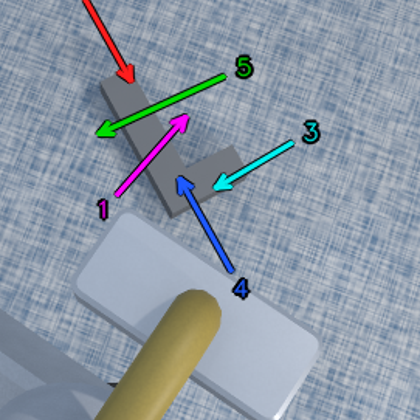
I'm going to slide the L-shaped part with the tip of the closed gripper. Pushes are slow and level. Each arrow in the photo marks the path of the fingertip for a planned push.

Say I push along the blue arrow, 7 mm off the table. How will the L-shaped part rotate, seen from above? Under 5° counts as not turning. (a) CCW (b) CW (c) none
c
